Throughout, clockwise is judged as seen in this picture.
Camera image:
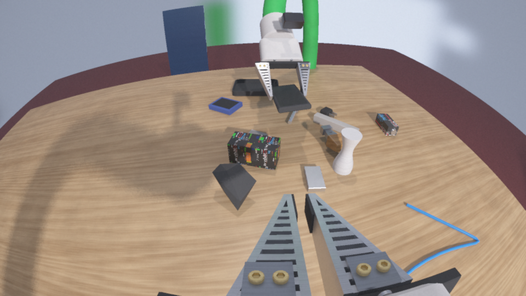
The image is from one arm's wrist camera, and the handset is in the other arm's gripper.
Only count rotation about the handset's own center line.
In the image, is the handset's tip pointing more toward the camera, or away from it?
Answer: toward
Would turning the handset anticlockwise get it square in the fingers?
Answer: no
